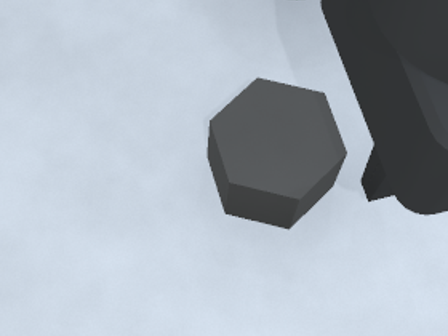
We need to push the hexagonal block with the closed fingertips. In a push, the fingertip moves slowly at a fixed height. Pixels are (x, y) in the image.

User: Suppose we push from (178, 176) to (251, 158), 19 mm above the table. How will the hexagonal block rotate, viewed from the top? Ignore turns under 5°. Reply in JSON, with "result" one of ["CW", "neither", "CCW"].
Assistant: {"result": "neither"}
